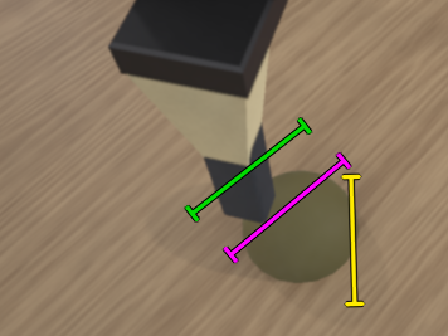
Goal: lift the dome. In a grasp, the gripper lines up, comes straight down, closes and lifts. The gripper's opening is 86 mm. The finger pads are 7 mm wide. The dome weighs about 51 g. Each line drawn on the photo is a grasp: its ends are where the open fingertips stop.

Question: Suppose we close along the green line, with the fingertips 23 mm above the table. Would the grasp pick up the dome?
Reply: No
